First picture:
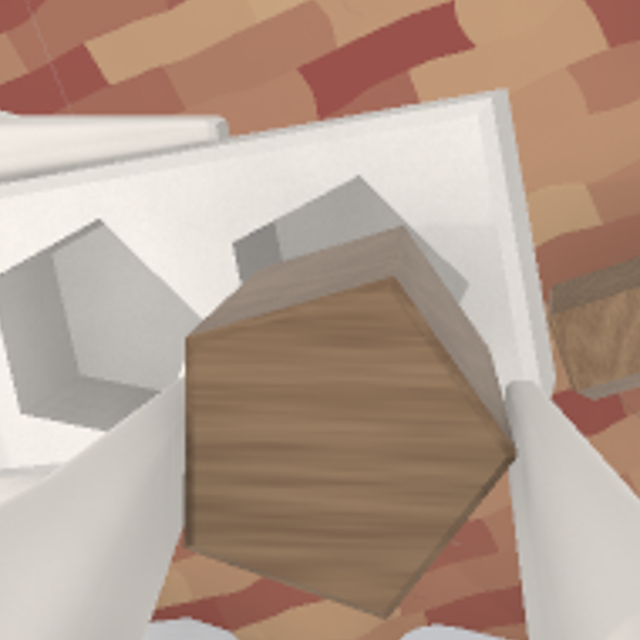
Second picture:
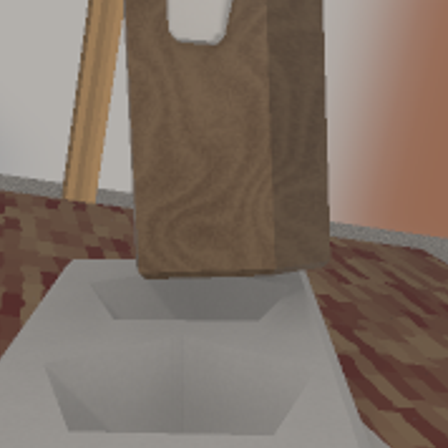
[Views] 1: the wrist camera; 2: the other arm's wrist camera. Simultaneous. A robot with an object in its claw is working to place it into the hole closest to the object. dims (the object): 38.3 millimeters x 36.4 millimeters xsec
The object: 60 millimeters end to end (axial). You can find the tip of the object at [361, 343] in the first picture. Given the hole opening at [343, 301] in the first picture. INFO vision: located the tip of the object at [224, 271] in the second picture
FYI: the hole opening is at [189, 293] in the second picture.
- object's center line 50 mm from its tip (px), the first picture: [339, 426]
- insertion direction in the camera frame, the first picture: [0.22, -0.19, 0.96]
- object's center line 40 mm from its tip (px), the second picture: [216, 53]
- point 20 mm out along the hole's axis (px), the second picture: [190, 186]
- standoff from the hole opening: 3.6 mm
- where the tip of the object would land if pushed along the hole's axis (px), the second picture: [224, 290]
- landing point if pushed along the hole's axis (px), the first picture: [366, 337]
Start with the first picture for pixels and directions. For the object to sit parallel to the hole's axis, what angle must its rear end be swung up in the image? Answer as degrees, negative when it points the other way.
-5
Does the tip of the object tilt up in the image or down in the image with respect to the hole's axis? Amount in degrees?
down, 5 degrees
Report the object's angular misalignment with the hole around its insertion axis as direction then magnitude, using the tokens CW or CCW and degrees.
CW 11
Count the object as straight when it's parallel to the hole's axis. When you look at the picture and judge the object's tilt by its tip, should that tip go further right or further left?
The tip should go further right.
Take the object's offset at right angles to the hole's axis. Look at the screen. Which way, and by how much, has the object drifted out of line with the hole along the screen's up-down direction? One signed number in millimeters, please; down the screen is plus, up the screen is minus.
+5.9 mm
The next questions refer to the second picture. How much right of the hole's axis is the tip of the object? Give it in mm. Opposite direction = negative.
6.6
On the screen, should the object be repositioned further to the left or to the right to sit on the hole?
It should be repositioned further to the left.
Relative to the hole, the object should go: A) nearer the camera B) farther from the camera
A
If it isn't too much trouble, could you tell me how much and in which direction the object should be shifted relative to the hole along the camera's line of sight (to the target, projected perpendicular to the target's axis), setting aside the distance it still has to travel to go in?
2.5 mm toward the camera
